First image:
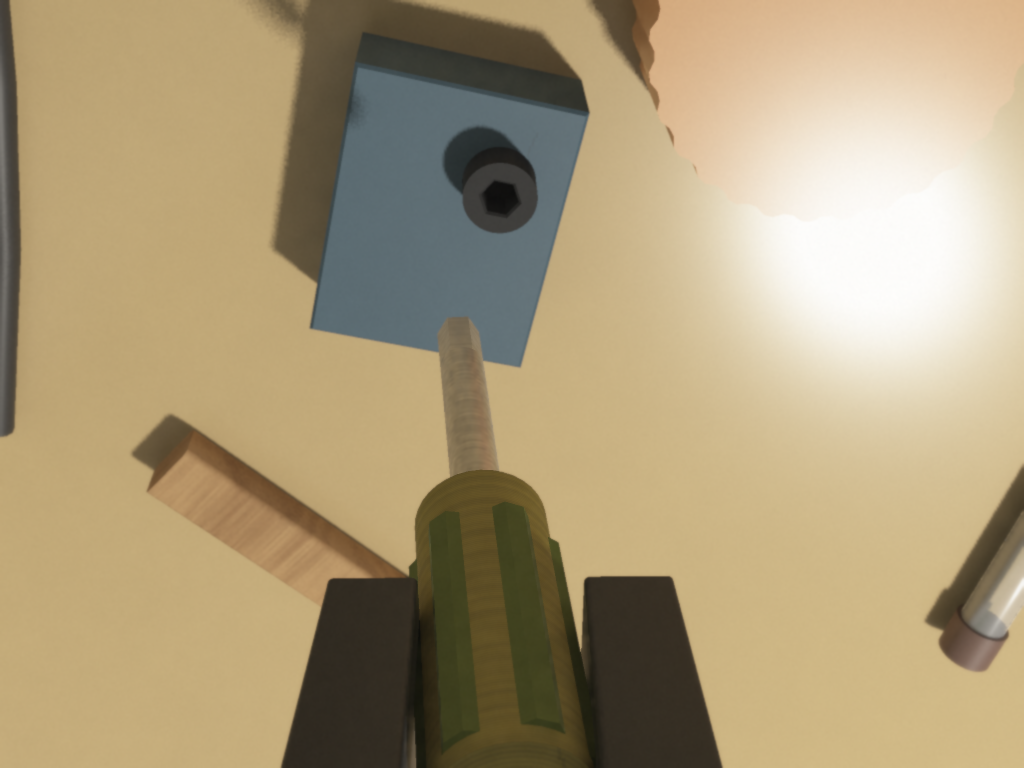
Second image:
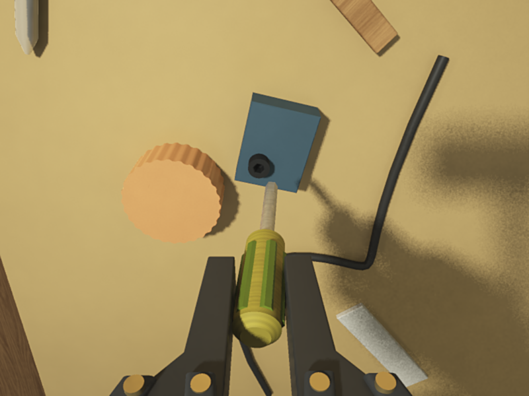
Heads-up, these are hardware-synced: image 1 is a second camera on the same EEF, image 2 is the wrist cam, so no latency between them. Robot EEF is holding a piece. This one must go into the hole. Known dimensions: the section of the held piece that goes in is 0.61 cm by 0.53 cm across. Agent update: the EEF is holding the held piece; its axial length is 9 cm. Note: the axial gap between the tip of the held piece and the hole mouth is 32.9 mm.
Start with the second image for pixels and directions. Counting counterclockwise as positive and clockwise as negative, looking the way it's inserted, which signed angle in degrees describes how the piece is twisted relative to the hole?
13°
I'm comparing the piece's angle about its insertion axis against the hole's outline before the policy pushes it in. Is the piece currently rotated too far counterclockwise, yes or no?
Yes.
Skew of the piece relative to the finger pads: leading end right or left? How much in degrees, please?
right, 5 degrees
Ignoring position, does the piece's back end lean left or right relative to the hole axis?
left
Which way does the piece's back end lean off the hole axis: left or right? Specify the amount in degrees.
left, 4 degrees
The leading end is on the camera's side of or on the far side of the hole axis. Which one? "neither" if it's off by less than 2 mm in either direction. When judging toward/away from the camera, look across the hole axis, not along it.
camera's side
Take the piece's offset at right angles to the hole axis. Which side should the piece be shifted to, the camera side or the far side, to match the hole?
The far side, 7 mm.
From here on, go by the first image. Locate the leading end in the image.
(457, 331)
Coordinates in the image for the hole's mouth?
(500, 198)
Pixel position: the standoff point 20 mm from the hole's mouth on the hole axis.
(503, 250)
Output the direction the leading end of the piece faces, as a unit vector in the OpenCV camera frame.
[-0.10, -0.51, 0.85]
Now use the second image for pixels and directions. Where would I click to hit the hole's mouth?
(258, 168)
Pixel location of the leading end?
(271, 186)
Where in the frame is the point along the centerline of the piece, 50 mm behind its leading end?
(264, 250)
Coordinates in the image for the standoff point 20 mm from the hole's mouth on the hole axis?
(258, 185)
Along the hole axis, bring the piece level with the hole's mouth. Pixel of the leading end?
(271, 157)
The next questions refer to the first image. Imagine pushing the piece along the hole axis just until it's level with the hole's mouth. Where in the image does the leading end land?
(458, 237)
